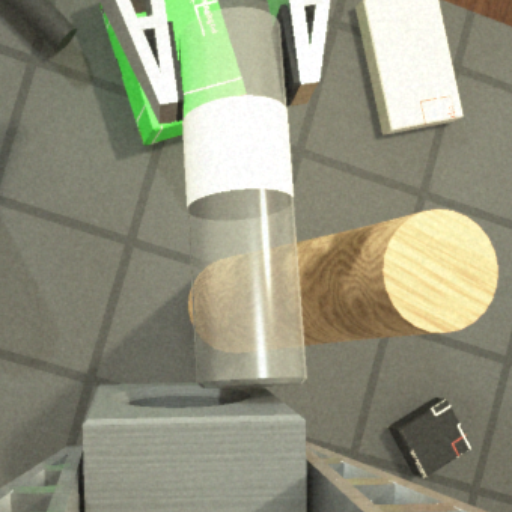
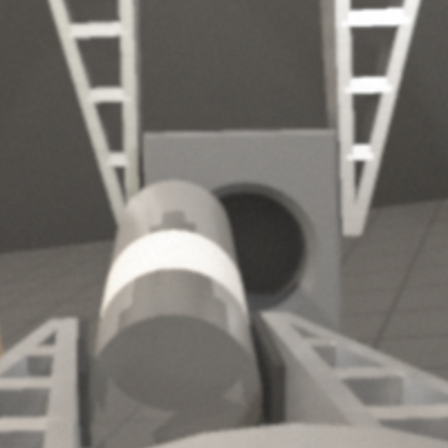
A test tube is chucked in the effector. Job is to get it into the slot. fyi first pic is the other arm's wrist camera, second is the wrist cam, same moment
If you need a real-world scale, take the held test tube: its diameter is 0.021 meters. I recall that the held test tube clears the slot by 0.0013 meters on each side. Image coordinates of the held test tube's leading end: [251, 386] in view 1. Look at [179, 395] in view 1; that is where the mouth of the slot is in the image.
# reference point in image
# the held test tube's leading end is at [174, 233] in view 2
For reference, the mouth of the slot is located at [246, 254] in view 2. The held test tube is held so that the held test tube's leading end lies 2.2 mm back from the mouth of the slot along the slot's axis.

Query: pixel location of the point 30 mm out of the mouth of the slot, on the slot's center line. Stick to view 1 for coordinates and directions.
[176, 245]
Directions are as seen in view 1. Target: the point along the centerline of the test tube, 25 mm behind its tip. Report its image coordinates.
[243, 260]
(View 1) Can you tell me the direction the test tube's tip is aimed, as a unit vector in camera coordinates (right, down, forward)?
[0.04, 0.99, -0.13]
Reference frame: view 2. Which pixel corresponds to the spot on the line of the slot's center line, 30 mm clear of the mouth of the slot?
[255, 274]
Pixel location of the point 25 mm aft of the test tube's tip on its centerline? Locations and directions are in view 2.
[174, 274]
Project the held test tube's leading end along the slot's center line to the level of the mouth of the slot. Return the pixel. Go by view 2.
[174, 232]
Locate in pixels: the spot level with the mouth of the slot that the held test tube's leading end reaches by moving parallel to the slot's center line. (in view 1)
[251, 397]
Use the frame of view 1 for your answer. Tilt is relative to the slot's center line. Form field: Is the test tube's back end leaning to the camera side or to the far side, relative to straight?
The back end leans 10.5° to the far side.
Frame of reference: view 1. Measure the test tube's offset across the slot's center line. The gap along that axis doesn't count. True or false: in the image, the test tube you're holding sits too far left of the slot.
False
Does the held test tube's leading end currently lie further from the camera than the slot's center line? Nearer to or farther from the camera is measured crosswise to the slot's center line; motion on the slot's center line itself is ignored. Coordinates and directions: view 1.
No
